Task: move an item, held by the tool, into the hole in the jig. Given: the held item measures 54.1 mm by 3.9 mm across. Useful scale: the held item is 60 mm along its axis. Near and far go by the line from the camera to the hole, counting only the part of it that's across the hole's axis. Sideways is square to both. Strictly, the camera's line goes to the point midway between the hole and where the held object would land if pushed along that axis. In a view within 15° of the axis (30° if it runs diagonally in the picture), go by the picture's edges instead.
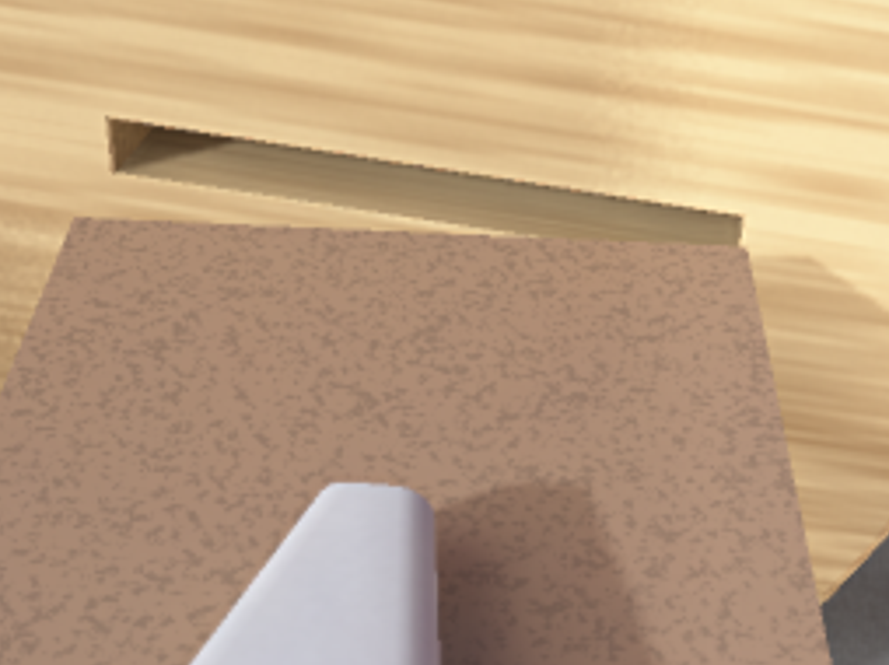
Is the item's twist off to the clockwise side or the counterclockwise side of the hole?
counterclockwise
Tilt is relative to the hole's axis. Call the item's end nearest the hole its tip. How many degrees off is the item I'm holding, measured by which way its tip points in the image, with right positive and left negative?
-9°
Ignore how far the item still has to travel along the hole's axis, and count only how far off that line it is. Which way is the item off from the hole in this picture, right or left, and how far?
Right, 1.2 mm
